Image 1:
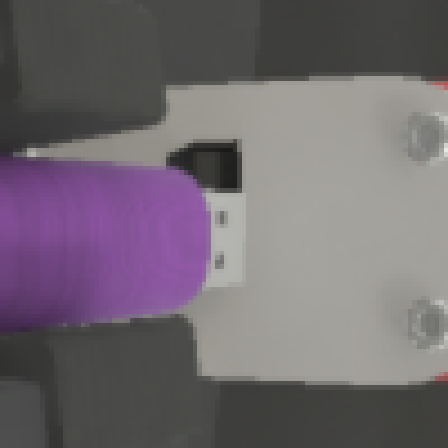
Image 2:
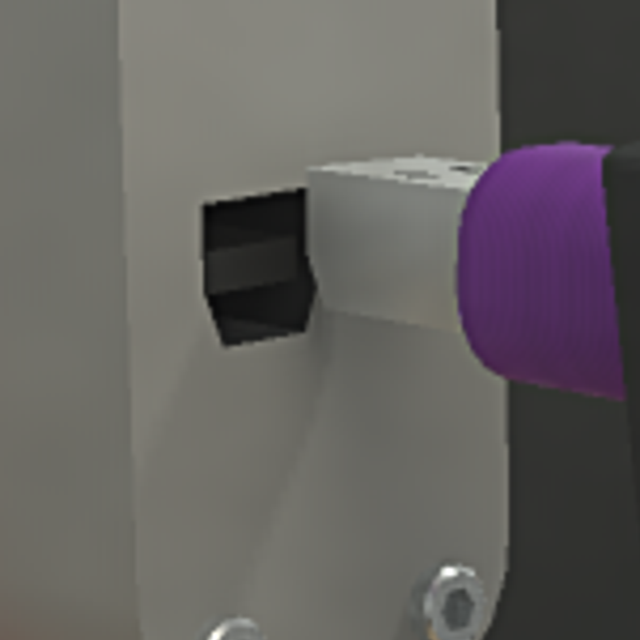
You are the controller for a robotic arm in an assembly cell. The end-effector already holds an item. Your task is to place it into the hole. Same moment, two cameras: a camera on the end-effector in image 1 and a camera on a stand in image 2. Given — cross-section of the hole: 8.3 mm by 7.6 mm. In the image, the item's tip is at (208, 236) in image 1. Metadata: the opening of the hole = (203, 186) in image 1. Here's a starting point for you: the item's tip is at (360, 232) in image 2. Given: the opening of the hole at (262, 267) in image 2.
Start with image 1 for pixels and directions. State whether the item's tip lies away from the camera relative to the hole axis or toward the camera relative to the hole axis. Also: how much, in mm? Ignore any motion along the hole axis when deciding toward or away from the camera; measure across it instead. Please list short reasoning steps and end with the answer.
Image 1: tip at (208, 236), hole at (203, 186)
Image 2: tip at (360, 232), hole at (262, 267)
Let g be the gap along the axis, d the offset away from image 1's camera, and s the offset downward in image 1
s ≈ 4.6 mm
In image 1 it looks -0.7 mm out along the axis: 0.41 g + 0.91 d - 0.04 s = -0.7
In image 2 it looks 4.6 mm out along the axis: 0.7 g + 0.16 d + 0.7 s = 4.6
Solving: g = 2.3 mm, d = -1.6 mm
Answer: toward, 1.6 mm

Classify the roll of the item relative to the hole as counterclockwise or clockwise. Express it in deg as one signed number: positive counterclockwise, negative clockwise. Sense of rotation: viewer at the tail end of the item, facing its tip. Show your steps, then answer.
Across its tip, its midline runs from (207, 281) to (209, 192)
Matched to the hole, that would run from (209, 281) to (208, 192)
So it's rolled about 2° clockwise
Answer: -2
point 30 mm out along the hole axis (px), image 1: (33, 177)
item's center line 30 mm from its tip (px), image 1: (35, 242)
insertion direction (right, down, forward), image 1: [0.58, -0.08, 0.81]
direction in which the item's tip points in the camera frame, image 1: [0.58, -0.08, 0.81]
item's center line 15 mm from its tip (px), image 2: (582, 266)
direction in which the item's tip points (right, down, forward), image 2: [-0.54, -0.04, 0.84]
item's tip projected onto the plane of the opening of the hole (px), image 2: (326, 226)
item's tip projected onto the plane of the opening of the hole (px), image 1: (219, 236)
